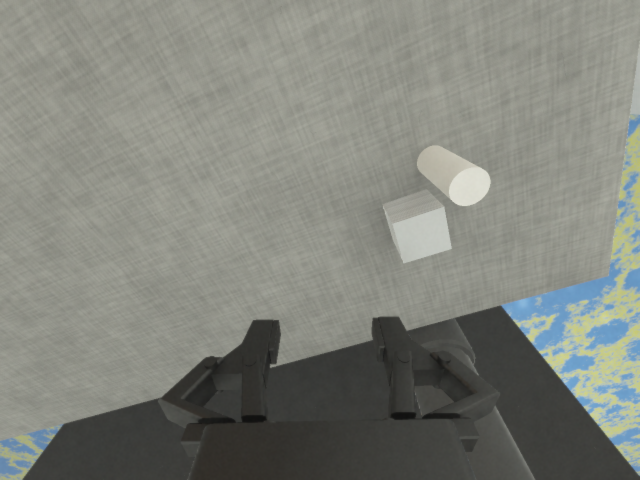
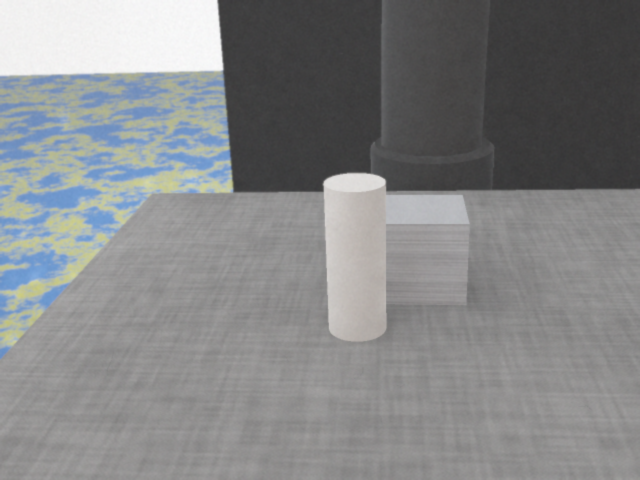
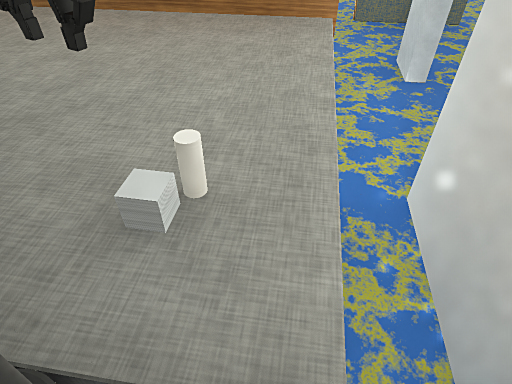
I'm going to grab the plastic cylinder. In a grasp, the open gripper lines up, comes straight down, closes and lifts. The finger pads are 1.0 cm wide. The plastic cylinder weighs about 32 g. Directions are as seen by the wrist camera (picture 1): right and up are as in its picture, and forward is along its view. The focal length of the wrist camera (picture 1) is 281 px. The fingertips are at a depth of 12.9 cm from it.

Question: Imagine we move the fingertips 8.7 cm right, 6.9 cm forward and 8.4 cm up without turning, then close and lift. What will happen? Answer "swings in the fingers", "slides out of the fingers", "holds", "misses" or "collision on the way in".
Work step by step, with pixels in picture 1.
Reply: Open fingertips: (418, 177) and (478, 175)
Their height above the table: 4.8 cm
Way in: clear.
The fingers overlap it by 2.0 cm from their tips.
Width at the pads: 2.6 cm
Once gripped, the pads press on it head-on.
Weight: about 32 g
Center of mass: (448, 172), 0.1 cm horizontally from the middle of where it's gripped
The pads can hold that.
Answer: holds
